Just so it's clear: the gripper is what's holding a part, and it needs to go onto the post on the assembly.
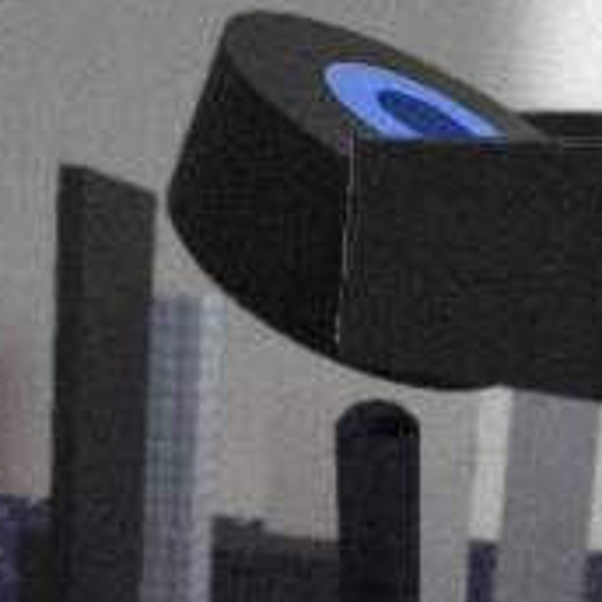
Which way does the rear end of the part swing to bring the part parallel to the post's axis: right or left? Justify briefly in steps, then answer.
Leading end at (354, 270)
10 mm back along its center line: (398, 180)
If it were straight, that would be at (351, 164)
The difference has a component of 46.1 px right
At about 10.7 px/mm, that's 46.1 / 10.7 = 4.3 mm
Its rear end leans asin(4.3 / 10) = 25° that way, so its leading end points left
Answer: left
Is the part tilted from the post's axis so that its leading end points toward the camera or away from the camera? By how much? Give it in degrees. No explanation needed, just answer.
away, 16°
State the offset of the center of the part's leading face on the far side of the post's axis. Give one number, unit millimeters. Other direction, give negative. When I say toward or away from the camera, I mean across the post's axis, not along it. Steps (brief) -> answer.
Leading end at (354, 270), post at (376, 407)
Gap along the axis ≈ 12.7 mm
Pushed straight on, it lands at (357, 393)
Its miss has a component of 14.5 px away from the camera
Scale that way ≈ 3.12 px/mm
Offset = 14.5 / 3.12 = 4.6 mm
Answer: +4.6
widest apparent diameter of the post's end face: 52 px
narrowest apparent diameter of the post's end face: 17 px
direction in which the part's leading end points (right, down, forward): [-0.41, 0.73, 0.55]
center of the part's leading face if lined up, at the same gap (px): (373, 279)
